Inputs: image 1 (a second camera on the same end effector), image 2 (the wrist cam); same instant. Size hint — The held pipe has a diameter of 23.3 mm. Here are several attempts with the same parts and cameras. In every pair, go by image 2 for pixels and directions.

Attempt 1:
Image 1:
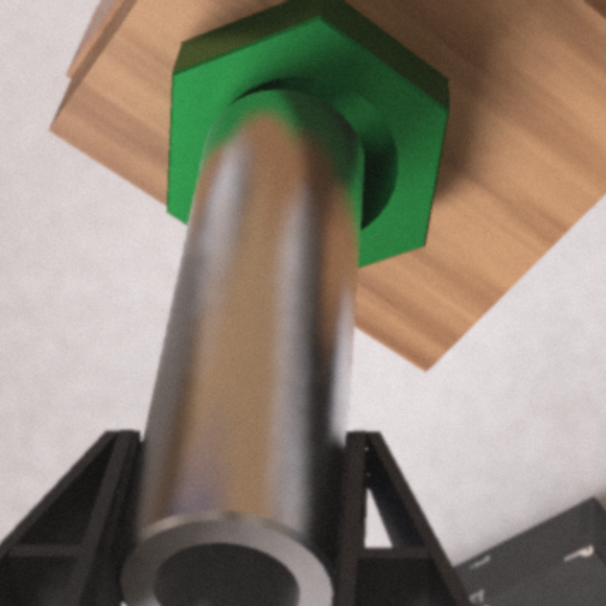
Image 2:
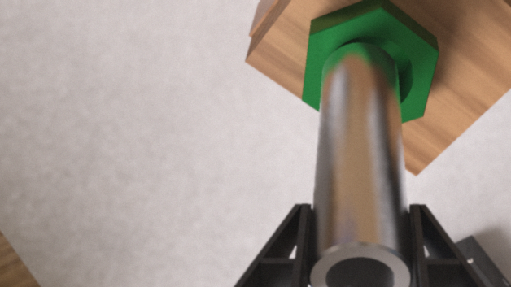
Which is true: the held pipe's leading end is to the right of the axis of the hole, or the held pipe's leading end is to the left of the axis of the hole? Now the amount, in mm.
3 mm left
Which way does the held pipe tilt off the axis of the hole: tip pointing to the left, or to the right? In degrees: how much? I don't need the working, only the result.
0°
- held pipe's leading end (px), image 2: [360, 76]

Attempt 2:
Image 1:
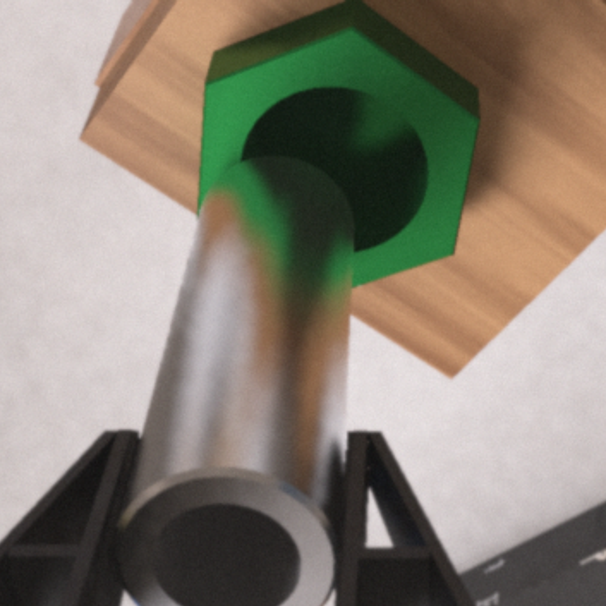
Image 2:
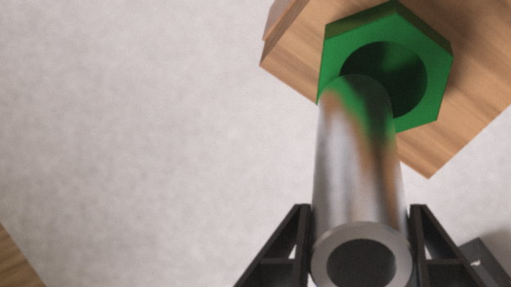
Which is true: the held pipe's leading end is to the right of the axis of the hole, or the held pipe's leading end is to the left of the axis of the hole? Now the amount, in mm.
9 mm left
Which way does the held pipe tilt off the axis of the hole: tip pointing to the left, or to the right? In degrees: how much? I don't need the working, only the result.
2° left
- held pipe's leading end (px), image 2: [354, 108]
